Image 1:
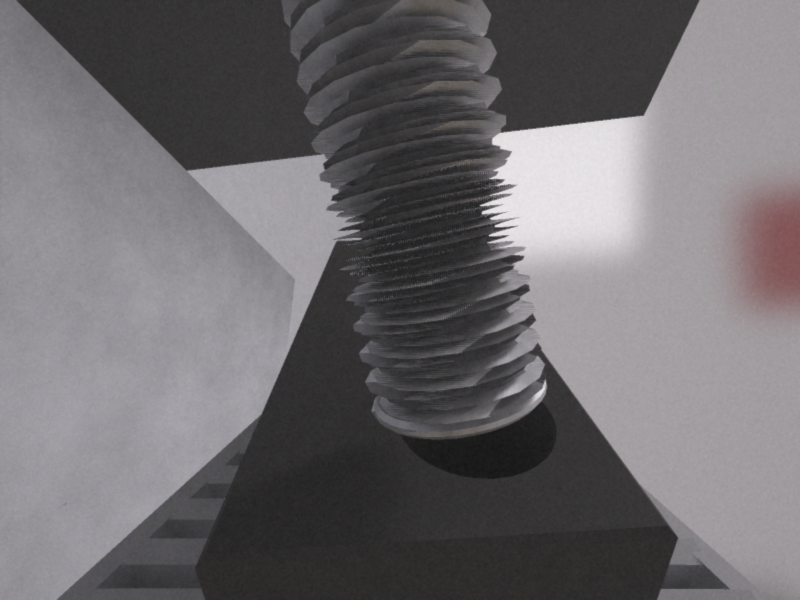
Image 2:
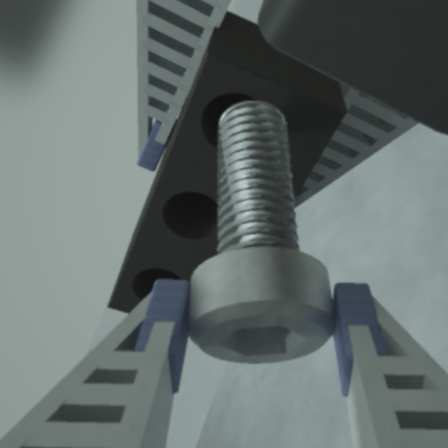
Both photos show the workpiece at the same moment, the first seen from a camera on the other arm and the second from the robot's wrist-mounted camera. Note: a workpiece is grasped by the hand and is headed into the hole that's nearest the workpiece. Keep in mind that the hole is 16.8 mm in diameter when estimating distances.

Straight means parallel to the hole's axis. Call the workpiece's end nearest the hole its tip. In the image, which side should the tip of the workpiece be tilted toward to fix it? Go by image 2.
Right
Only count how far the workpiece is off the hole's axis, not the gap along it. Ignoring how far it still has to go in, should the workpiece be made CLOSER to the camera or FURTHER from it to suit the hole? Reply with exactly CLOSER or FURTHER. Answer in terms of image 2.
FURTHER
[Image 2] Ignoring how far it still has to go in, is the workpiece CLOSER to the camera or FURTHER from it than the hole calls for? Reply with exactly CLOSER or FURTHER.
CLOSER
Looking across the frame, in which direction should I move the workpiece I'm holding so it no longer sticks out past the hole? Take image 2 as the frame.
To the left.
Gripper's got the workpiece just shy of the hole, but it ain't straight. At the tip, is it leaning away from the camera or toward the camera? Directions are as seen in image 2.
Toward
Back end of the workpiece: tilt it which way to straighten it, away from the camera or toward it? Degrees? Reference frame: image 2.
Toward the camera, 17°
